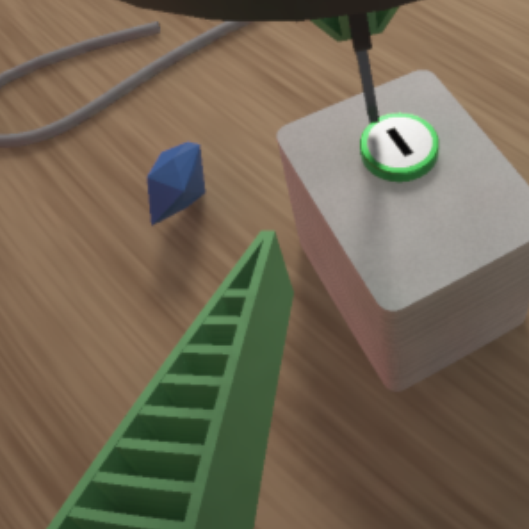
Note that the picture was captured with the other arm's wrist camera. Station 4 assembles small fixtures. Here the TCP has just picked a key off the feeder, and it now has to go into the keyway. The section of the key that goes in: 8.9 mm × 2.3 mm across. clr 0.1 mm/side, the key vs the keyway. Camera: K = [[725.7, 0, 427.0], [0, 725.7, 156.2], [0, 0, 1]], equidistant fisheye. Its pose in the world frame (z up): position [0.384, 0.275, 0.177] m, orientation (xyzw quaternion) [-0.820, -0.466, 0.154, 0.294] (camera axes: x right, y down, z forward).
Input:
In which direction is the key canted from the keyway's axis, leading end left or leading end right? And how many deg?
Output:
right, 4.7°

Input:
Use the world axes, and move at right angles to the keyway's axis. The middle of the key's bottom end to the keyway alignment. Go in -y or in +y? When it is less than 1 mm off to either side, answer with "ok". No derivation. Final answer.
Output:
+y

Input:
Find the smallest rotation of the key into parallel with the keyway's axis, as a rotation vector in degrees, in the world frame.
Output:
[-5, 0, 0]

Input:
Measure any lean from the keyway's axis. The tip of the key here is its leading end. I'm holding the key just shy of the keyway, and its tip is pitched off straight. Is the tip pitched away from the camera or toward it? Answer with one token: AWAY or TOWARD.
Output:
AWAY

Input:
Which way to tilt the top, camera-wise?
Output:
Away from the camera.

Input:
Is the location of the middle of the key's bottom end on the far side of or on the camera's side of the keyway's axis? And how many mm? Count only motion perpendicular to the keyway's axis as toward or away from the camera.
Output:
far side, 5 mm

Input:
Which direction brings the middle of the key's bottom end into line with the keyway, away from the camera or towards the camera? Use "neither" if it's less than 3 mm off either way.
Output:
towards

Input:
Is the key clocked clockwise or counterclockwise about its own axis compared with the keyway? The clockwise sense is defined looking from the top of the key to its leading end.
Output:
clockwise

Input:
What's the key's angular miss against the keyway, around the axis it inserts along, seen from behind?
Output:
18.3 degrees clockwise

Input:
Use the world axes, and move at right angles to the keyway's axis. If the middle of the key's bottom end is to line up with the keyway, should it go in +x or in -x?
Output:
+x
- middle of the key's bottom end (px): [373, 116]
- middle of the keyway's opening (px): [399, 141]
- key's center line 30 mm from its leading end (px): [355, 21]
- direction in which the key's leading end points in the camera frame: [0.06, 0.59, 0.81]
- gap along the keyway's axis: 3 mm
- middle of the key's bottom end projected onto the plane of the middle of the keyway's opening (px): [373, 126]
